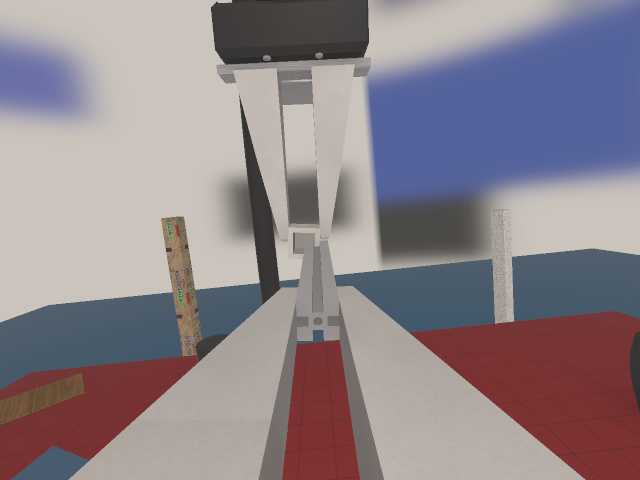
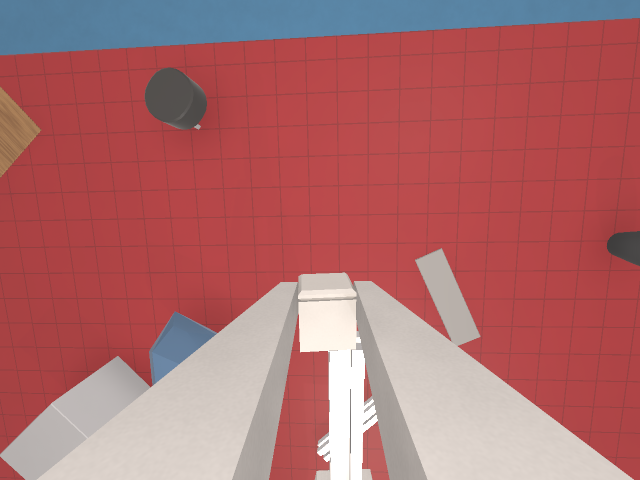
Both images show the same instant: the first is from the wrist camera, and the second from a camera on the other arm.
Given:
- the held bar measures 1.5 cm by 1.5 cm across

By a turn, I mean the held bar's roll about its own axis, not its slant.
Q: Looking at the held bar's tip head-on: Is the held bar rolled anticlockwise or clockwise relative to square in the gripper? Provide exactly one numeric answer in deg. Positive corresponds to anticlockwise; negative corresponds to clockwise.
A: 0
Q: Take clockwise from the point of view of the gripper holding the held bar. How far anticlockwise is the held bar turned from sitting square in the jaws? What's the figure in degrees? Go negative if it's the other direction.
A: 0
